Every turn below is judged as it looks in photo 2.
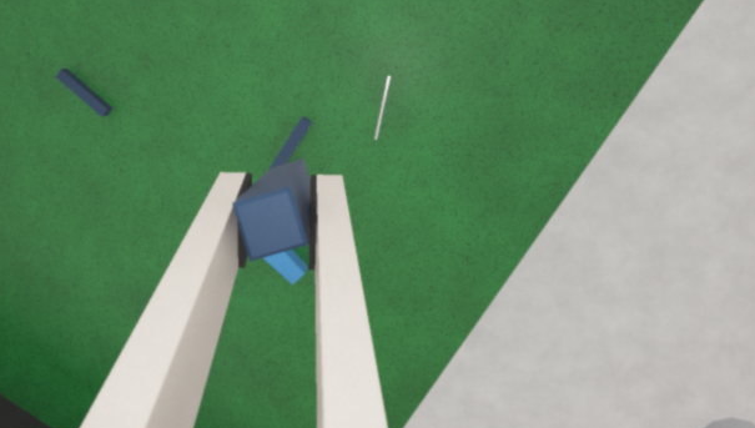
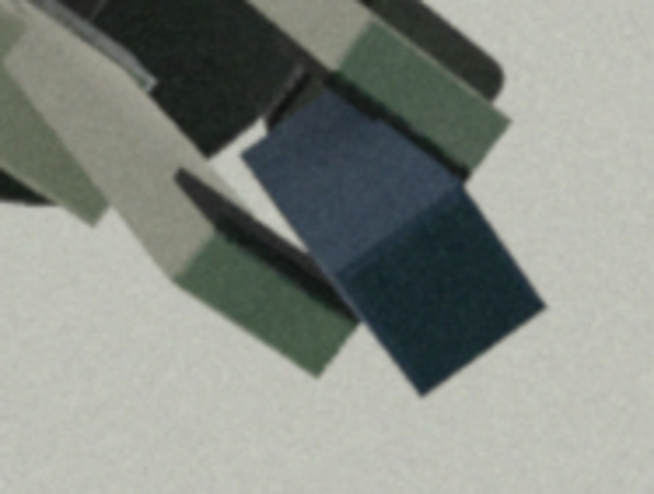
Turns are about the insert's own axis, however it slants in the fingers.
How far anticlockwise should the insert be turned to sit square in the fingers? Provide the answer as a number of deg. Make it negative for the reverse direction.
18

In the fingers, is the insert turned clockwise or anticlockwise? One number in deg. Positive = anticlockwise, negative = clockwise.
-18
